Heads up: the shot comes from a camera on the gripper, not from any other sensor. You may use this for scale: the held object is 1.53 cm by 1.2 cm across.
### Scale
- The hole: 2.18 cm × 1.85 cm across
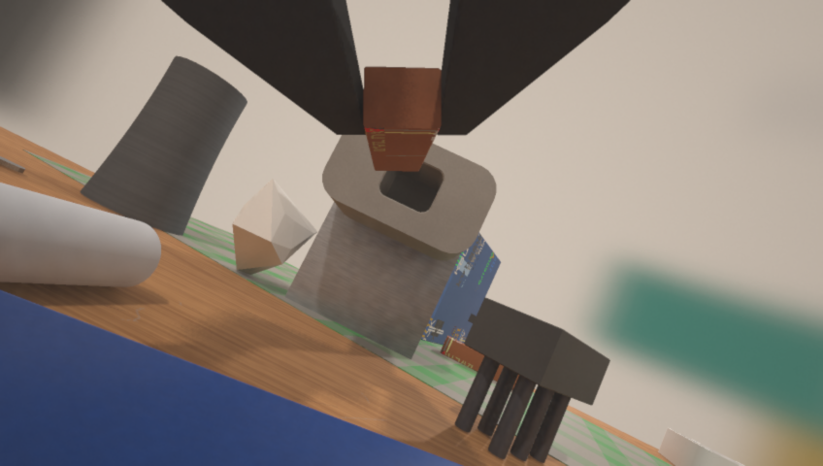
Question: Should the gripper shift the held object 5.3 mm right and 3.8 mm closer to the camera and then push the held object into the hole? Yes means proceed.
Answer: No. Swing the held object's tail end 2.1 degrees left and 8.1 degrees farther from the camera, pivoting on its tip. Turn it 25.6 degrees clockwise, as seen from its tail end. Then make that move, and push it straight in.
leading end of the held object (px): [397, 153]
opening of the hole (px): [411, 182]
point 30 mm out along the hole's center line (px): [413, 158]
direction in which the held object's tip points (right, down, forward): [-0.05, -0.01, 1.00]
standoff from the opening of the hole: 23.5 mm
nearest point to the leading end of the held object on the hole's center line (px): [412, 164]
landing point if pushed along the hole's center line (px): [398, 172]
